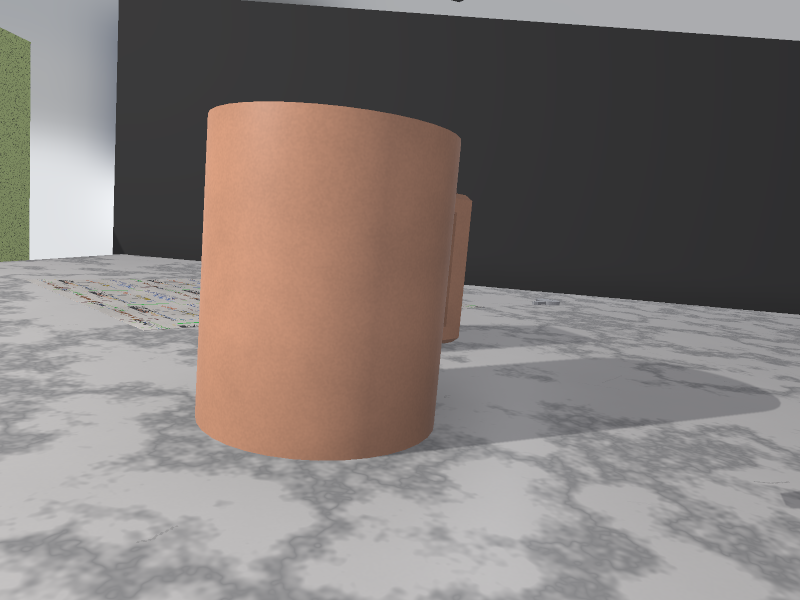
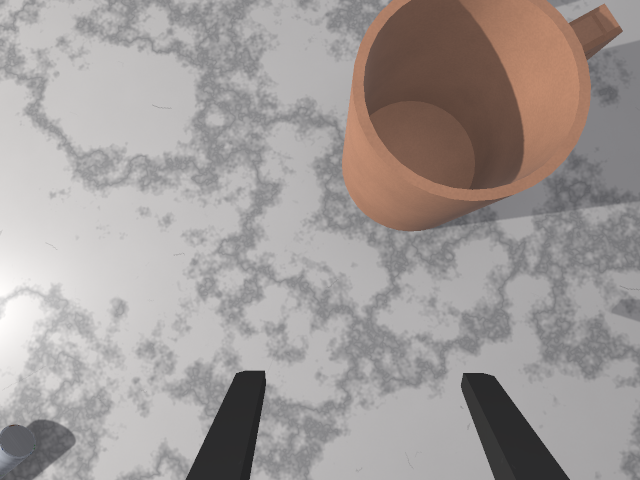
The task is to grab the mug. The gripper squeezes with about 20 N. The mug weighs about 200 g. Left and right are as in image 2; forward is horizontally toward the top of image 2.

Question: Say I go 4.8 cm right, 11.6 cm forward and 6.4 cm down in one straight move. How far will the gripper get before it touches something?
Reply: About 6.2 cm
